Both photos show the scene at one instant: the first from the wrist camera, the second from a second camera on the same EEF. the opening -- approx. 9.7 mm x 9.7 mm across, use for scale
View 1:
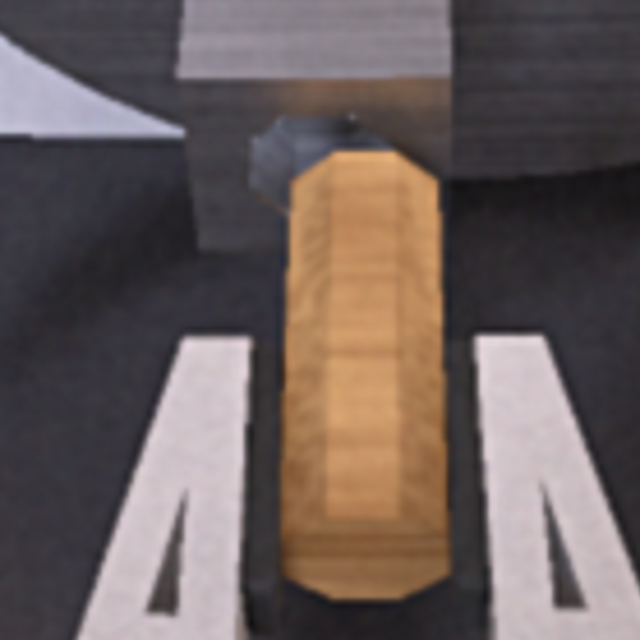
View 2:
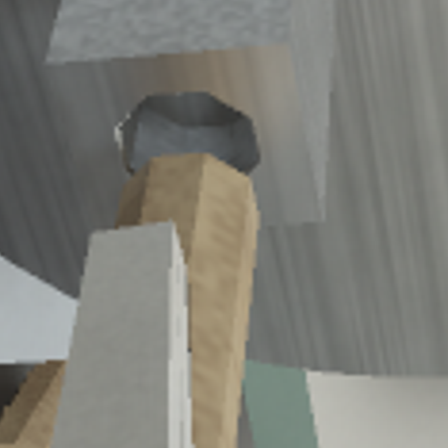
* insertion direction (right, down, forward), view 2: [0.03, -0.58, 0.82]
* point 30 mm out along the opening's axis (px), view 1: (315, 563)
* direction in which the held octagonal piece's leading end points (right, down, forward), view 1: [-0.06, -0.65, 0.76]
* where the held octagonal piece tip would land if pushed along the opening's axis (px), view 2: (194, 176)
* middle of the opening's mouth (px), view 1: (319, 168)
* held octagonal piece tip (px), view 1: (365, 200)
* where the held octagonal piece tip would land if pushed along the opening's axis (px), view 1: (365, 169)
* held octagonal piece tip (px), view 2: (190, 202)
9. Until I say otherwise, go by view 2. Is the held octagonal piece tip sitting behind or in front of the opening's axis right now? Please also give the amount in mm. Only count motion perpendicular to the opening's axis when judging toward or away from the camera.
3.0 mm behind
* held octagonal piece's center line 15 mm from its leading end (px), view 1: (364, 388)
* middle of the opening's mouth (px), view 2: (188, 145)
